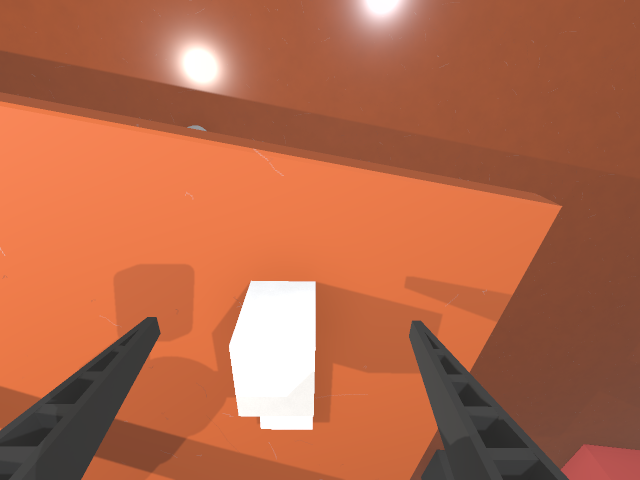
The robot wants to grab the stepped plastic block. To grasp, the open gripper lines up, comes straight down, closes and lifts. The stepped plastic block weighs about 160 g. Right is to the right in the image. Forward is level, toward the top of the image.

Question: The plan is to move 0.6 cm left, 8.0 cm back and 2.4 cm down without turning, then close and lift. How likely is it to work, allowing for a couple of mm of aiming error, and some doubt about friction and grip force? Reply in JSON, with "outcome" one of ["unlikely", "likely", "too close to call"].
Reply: {"outcome": "too close to call"}
